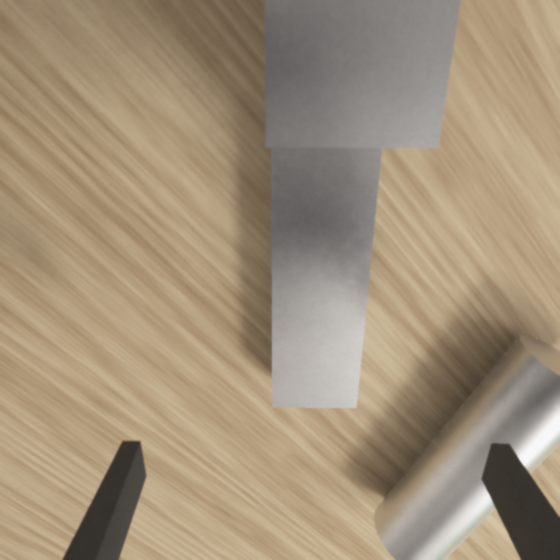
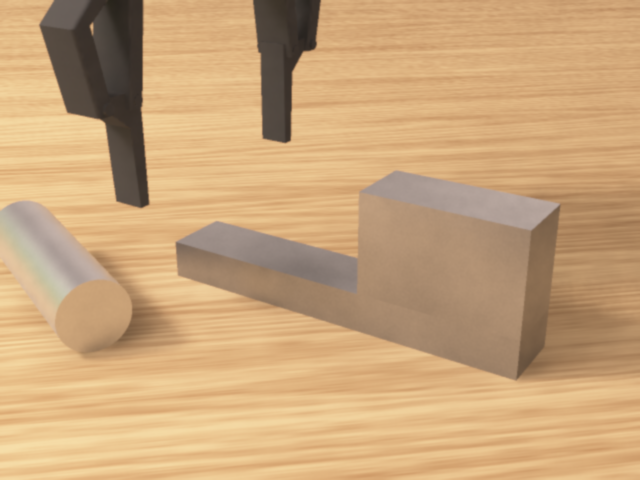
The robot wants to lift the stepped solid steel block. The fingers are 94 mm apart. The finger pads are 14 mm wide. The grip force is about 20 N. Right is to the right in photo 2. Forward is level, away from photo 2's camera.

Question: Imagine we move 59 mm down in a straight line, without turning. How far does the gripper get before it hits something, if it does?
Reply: About 49 mm
